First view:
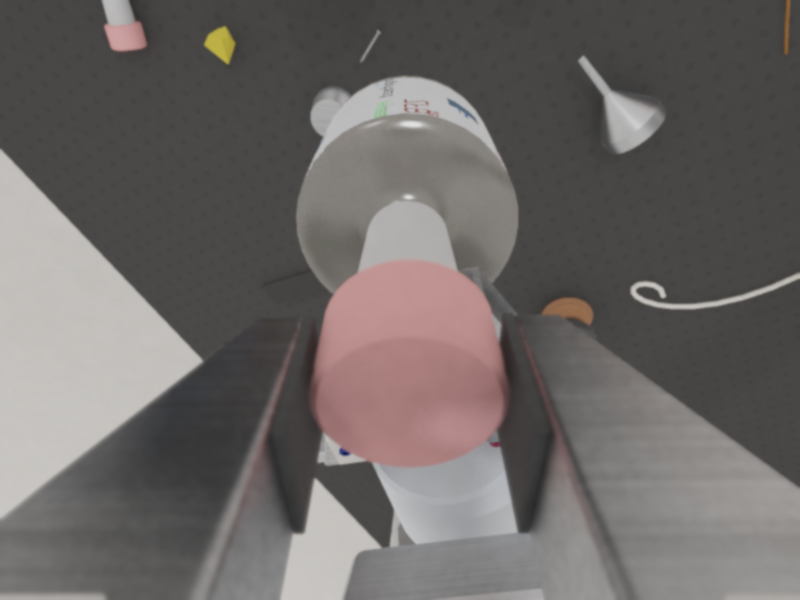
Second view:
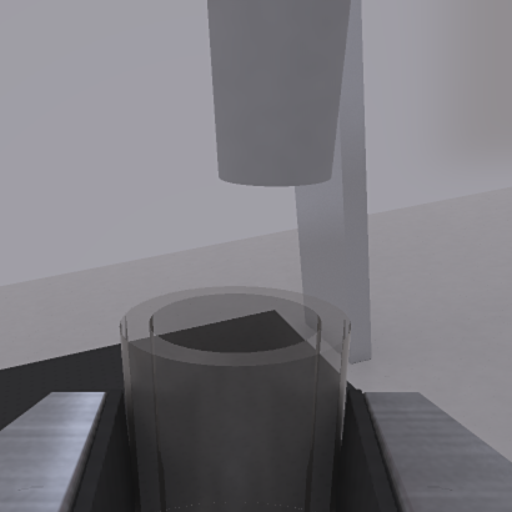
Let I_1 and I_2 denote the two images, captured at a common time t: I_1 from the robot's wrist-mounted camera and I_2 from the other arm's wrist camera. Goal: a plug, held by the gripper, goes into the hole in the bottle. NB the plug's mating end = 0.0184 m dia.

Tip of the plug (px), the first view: (407, 238)
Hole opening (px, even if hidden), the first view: (408, 320)
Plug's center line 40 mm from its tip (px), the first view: (408, 377)
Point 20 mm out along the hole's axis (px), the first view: (408, 374)
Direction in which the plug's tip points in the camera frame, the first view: [0.01, -0.58, 0.81]
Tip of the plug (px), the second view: (274, 176)
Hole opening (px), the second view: (235, 319)
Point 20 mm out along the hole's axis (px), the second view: (235, 126)
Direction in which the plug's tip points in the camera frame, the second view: [0.01, 0.89, 0.45]
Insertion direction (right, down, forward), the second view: [0.00, 0.90, 0.43]
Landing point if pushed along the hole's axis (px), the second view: (272, 256)
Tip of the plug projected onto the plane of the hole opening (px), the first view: (407, 214)
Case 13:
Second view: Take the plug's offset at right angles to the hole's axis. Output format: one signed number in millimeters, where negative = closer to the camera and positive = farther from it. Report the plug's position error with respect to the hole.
28
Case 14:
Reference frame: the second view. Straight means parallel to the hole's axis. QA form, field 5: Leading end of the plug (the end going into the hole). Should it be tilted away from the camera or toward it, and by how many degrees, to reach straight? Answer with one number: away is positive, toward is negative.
-2°
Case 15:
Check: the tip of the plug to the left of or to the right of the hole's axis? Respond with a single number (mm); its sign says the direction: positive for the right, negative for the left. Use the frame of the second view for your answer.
5
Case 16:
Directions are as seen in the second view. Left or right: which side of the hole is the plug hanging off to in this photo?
right
